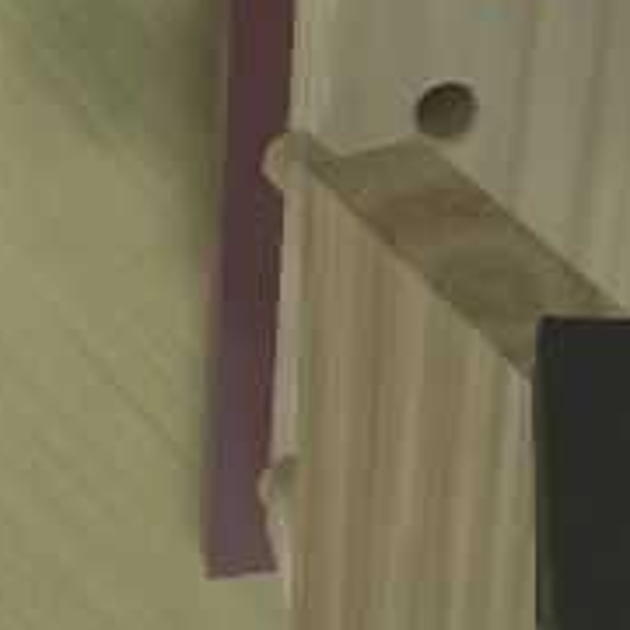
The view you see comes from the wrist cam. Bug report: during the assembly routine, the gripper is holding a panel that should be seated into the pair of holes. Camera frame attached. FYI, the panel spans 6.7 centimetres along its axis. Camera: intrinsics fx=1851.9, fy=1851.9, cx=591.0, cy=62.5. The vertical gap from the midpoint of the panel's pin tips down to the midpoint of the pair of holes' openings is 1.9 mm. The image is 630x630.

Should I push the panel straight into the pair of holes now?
Not yet. Tilt the panel's back end 15.0° left and 8.8° to the near side, pivoting on its leading end. Twist it 2.5° clockwise, as seen from its back end. Move the panel 13.1 mm right and 3.8 mm to the far side. Then push it straight in.
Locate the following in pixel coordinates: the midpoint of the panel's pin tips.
[284, 321]
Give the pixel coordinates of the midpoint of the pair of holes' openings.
[432, 283]
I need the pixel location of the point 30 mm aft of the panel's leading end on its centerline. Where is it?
[472, 527]
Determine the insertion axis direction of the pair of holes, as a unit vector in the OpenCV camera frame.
[-0.33, -0.41, 0.85]
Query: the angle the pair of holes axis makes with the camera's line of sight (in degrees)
34.9°
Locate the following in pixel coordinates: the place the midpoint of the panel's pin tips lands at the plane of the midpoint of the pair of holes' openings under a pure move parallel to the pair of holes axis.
[280, 310]
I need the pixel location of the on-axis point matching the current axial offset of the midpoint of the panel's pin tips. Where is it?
[437, 294]
